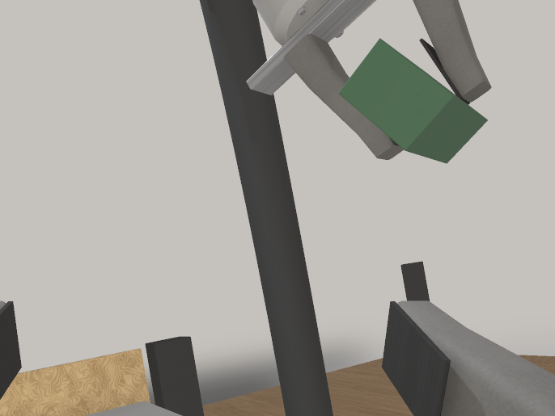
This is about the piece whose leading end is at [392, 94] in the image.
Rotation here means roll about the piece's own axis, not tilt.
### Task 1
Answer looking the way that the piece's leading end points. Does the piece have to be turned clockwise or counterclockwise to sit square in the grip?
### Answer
Counterclockwise
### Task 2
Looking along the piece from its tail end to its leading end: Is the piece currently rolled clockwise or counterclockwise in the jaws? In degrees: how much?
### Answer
15.5 degrees clockwise
